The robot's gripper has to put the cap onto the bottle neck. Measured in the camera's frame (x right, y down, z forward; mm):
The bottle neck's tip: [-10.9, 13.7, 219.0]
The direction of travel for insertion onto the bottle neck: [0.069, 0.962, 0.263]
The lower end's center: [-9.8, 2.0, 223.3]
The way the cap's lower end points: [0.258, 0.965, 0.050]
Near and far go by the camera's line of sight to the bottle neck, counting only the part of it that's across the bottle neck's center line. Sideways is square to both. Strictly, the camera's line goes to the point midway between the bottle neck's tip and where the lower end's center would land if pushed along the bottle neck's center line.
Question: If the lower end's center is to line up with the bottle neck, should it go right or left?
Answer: left
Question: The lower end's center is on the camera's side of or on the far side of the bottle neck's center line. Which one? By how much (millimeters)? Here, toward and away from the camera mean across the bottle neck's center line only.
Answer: far side, 7 mm
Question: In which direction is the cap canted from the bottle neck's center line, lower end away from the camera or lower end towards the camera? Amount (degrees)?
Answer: towards, 13°
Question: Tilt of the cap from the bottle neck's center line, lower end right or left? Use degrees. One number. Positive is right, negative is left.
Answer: 10
